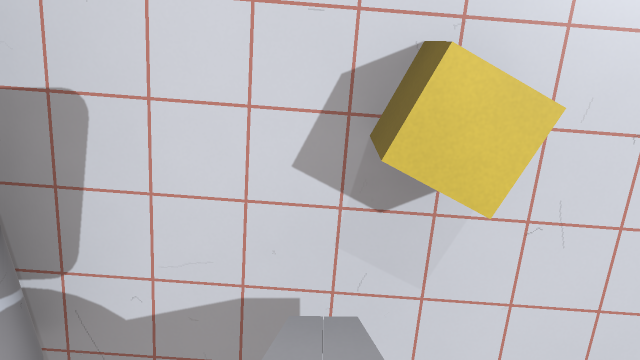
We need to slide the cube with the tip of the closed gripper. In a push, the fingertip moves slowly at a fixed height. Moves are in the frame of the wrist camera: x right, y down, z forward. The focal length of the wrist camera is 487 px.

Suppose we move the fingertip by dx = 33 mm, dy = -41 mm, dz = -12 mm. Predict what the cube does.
It slides, and turns counterclockwise by about 30° (seen from above).

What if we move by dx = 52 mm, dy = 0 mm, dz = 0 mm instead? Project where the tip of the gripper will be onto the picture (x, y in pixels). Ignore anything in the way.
(563, 345)

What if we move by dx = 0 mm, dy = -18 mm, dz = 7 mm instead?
(323, 256)

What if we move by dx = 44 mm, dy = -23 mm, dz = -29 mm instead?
(604, 263)
